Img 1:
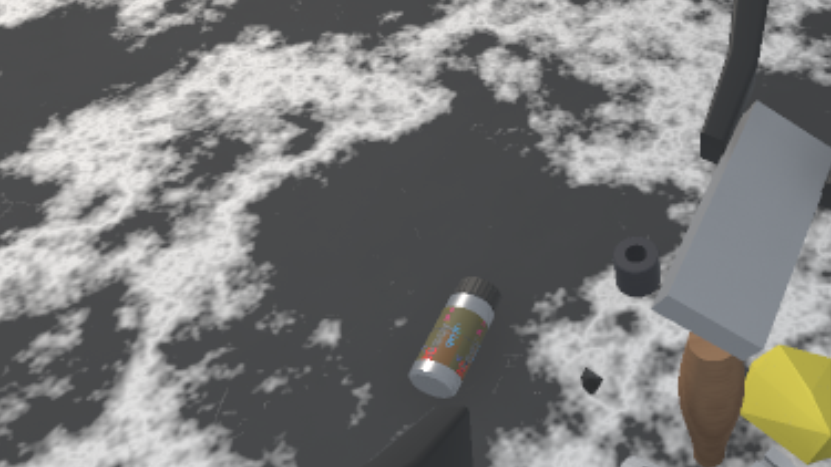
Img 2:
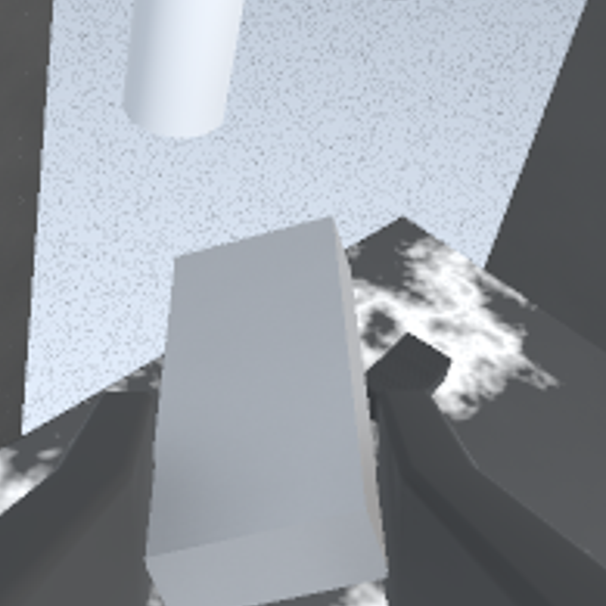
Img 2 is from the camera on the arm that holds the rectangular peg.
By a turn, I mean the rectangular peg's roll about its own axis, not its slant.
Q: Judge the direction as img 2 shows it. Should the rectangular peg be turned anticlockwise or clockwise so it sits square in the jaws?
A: clockwise
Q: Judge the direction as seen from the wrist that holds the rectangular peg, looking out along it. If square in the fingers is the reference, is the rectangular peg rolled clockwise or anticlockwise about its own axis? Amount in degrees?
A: anticlockwise, 17°
